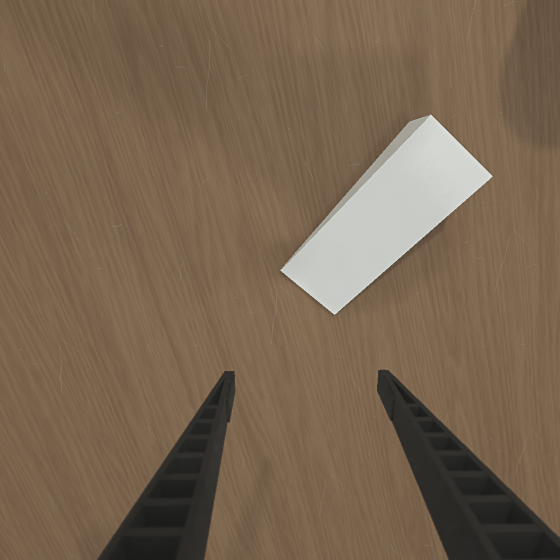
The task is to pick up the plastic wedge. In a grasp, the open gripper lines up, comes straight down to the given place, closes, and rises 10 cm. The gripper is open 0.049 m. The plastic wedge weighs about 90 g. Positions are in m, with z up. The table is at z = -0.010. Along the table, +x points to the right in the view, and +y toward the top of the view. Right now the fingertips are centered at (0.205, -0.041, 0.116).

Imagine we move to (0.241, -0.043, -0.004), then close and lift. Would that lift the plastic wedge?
No.

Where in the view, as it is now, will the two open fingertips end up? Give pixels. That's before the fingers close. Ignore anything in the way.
(310, 286) and (387, 285)

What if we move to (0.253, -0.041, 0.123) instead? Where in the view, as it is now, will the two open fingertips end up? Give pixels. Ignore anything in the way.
(379, 392) and (528, 390)

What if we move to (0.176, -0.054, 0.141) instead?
(127, 465) and (295, 464)
